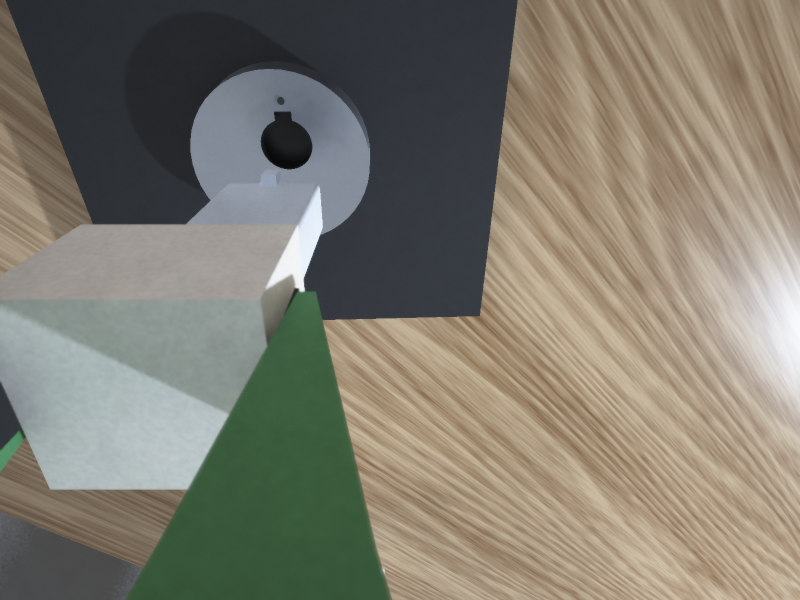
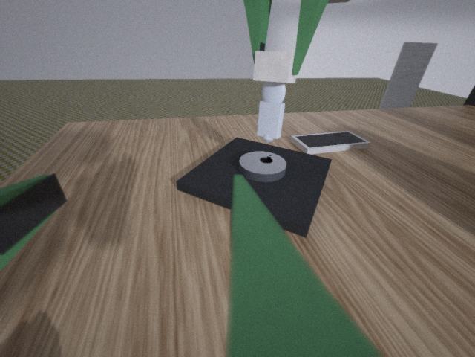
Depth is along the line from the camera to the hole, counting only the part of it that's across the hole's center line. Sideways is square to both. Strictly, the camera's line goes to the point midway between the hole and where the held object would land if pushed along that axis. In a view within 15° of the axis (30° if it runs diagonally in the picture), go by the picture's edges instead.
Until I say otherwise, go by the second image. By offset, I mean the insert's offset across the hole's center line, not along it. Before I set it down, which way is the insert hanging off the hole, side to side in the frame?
Left
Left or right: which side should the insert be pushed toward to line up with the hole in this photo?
right
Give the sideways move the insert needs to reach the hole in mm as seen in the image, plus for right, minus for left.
+0.8 mm
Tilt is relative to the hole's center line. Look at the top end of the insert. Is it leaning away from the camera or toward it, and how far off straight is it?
Away from the camera, 8 degrees
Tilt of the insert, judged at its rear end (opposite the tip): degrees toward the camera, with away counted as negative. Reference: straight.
-8°
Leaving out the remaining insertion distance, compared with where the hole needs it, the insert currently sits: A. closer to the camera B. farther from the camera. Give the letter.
A
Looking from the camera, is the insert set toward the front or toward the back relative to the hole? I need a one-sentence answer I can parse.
It is set toward the front.
